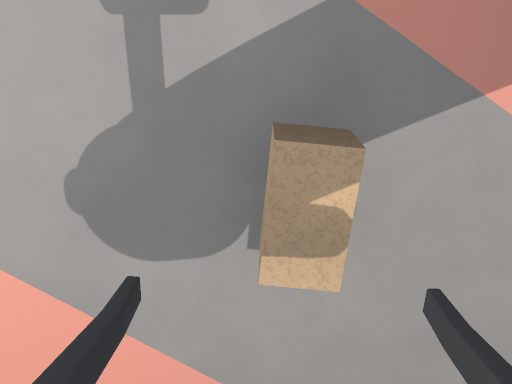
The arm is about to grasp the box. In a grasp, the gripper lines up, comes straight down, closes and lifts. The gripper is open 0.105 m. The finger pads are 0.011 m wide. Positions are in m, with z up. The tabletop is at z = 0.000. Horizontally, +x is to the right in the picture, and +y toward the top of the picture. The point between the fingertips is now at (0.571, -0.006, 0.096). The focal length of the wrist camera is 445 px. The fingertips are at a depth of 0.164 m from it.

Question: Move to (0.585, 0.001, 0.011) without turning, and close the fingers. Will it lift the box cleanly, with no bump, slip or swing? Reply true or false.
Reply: true

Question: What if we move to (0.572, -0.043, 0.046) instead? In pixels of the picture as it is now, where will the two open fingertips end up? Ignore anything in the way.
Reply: (174, 297) and (382, 305)

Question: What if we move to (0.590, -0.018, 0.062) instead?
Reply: (203, 270) and (436, 280)
